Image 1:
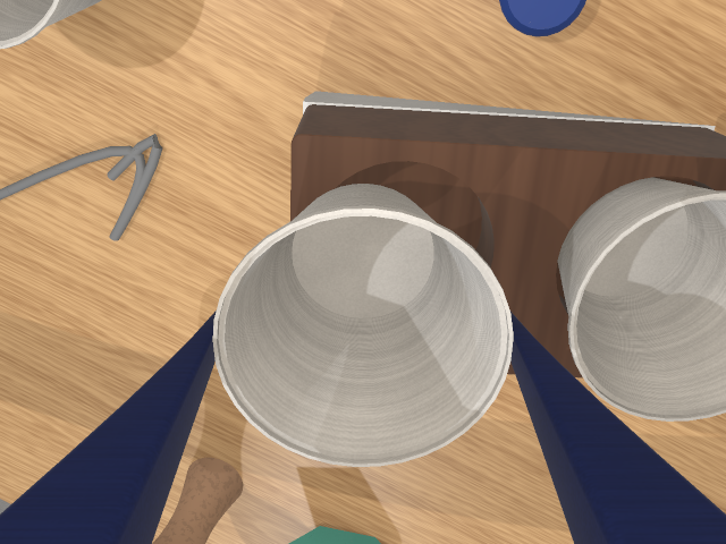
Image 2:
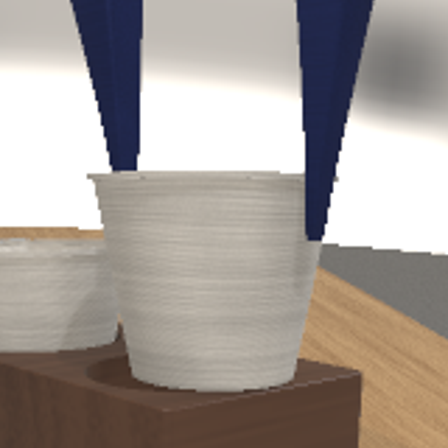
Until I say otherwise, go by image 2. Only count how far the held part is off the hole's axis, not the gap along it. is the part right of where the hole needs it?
yes
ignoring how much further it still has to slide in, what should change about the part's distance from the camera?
make it farther
